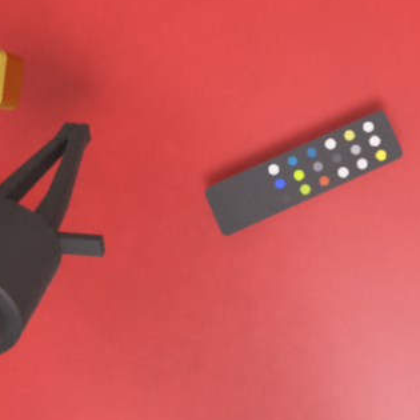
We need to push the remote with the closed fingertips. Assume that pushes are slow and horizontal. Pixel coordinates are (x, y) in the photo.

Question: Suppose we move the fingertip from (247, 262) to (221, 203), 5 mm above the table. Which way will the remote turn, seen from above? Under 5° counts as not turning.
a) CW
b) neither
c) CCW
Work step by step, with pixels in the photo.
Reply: In the photo, it goes mostly up.
The center of mass is at (304, 172).
The push's line passes left of the center of mass.
Pushing up, left of the center of mass, turns it clockwise.
Answer: a
